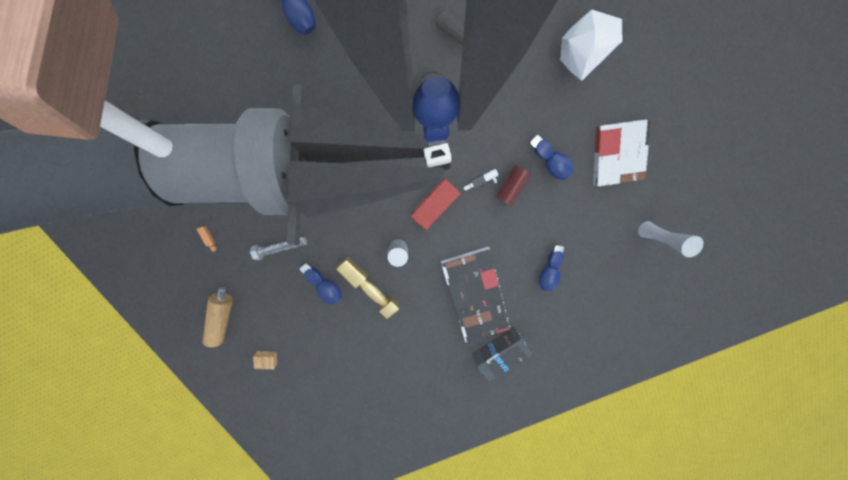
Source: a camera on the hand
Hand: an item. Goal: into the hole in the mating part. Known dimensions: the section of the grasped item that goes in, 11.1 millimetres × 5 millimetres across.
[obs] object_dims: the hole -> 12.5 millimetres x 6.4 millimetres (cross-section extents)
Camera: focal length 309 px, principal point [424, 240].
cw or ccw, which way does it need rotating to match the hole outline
ccw

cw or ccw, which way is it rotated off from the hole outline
cw

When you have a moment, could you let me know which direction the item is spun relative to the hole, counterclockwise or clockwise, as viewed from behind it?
Clockwise

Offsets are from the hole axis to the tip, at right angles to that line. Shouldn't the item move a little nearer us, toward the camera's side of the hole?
No
